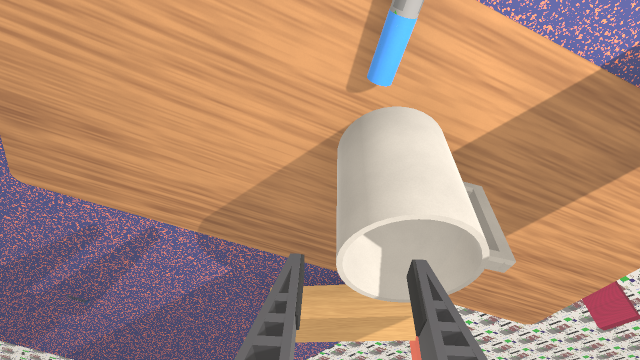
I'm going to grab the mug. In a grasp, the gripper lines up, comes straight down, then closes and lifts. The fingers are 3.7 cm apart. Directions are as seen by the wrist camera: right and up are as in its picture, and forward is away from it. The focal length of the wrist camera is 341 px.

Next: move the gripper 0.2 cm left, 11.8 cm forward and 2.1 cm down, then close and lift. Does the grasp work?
No.

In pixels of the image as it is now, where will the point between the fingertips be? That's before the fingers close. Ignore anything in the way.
(335, 253)

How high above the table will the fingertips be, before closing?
6.7 cm

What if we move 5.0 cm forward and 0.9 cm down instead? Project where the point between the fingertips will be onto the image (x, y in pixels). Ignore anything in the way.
(345, 258)

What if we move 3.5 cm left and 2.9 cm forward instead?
(270, 249)

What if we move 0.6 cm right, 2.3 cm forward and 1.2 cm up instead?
(364, 222)

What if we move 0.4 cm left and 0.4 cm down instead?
(344, 275)

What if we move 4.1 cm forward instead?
(347, 243)

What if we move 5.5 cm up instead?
(357, 109)

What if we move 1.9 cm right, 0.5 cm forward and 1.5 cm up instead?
(406, 220)

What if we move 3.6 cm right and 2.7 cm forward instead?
(431, 249)
